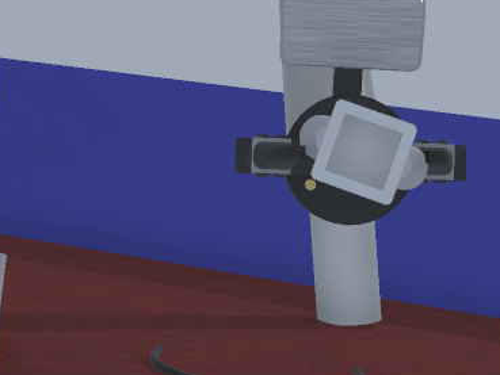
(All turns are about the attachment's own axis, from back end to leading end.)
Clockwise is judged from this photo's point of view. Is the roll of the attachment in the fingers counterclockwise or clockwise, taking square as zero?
clockwise

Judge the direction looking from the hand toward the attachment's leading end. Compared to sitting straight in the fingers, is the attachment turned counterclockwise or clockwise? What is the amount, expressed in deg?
18 deg counterclockwise

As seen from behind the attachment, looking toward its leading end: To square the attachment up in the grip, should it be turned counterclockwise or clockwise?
clockwise
